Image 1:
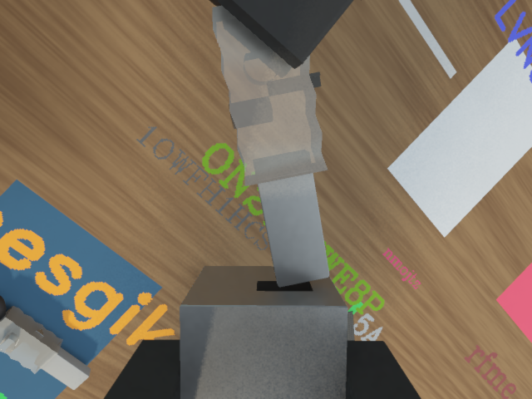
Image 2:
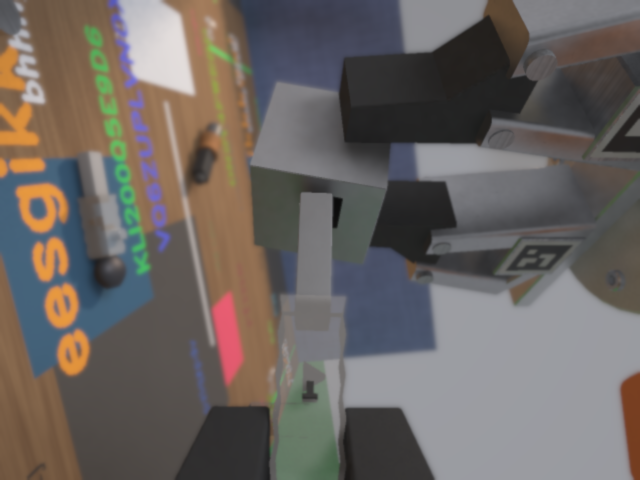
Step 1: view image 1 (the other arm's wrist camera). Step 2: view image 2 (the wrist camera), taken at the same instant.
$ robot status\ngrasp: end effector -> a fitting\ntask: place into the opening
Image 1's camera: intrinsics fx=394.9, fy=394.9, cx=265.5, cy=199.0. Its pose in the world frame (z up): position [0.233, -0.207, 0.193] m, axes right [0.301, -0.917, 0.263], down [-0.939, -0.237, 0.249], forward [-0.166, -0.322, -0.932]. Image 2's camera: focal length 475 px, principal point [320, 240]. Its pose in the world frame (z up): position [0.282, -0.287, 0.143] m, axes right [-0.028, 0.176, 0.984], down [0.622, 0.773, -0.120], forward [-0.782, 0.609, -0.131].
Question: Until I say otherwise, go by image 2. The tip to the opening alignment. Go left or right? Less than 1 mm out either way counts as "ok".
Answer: Right

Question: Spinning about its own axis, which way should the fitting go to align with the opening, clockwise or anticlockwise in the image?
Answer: It should go clockwise.

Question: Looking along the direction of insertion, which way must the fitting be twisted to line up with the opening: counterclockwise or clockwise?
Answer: clockwise

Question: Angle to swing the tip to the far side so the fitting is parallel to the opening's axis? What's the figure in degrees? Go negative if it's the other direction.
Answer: 11

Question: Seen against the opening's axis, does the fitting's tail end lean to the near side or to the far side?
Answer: Far side

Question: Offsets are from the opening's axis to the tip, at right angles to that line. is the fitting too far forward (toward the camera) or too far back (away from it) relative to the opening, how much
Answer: too far forward, 3.2 mm

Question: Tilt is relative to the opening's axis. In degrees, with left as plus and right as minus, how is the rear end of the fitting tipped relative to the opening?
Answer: -8°

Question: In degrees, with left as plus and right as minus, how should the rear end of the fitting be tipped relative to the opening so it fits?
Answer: +8°
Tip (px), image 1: [301, 276]
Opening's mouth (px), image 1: [284, 285]
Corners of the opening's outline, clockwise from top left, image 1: [257, 280], [309, 281], [313, 291], [256, 291]
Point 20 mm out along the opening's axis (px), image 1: [285, 172]
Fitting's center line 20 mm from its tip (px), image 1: [282, 167]
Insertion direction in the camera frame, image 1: [-0.01, 1.00, 0.08]
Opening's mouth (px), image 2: [324, 211]
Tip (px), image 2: [316, 204]
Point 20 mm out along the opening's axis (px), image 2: [307, 305]
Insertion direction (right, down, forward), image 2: [0.15, -0.81, 0.57]
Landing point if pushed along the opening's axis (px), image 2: [317, 199]
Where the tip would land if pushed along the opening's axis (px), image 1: [301, 283]

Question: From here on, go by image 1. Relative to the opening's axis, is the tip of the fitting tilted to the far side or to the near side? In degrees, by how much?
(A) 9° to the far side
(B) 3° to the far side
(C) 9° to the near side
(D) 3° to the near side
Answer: A

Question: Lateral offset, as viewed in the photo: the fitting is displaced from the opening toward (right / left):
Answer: Right
